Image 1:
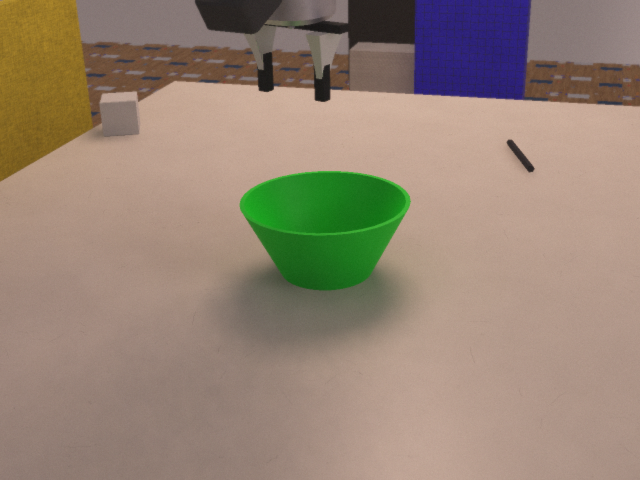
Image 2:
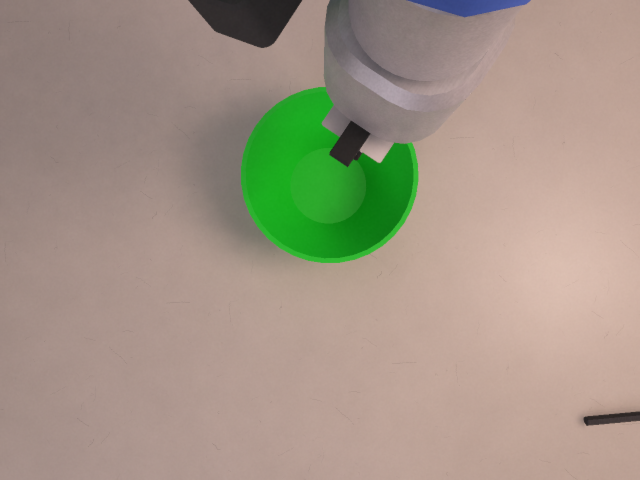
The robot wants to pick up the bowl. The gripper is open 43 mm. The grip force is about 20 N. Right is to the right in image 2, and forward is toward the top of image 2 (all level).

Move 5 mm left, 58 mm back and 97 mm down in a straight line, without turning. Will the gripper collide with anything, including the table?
Yes
